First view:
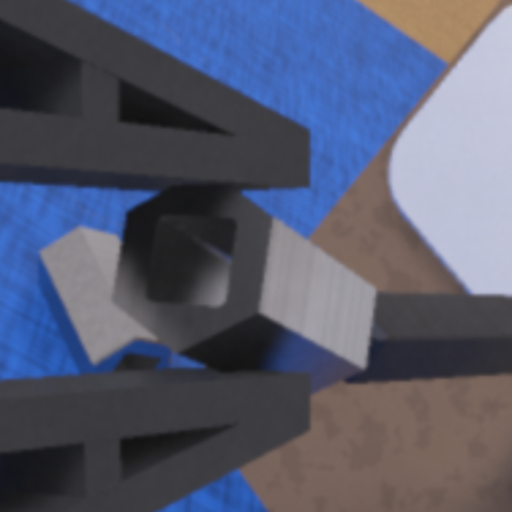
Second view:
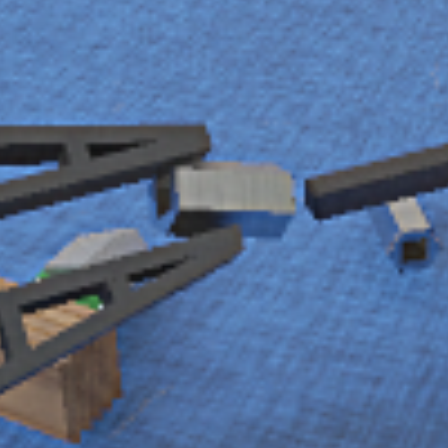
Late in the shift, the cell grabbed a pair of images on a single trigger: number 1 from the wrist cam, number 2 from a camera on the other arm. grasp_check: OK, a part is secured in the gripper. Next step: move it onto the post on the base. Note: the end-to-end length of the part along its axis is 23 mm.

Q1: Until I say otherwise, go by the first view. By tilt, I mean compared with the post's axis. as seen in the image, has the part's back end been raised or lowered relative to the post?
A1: it's been raised.
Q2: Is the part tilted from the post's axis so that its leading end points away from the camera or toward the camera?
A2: away
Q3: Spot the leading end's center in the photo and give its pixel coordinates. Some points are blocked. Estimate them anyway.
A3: (306, 324)
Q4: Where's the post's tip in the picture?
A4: (343, 337)
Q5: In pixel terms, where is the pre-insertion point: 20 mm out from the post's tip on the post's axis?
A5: (202, 340)
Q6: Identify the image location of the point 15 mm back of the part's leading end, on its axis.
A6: (236, 285)
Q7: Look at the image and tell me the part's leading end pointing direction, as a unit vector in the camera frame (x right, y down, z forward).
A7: [0.39, 0.19, 0.90]
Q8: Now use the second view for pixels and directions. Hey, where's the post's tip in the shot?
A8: (309, 200)
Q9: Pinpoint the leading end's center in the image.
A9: (278, 201)
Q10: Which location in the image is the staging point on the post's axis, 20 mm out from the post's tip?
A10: (208, 226)
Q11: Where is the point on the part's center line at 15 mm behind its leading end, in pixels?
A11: (205, 198)
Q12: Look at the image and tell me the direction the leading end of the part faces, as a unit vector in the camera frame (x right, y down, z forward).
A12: [0.86, 0.05, 0.51]
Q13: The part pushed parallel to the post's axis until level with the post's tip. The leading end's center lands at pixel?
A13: (307, 194)
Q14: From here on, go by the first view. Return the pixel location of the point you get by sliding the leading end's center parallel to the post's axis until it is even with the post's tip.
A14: (343, 324)
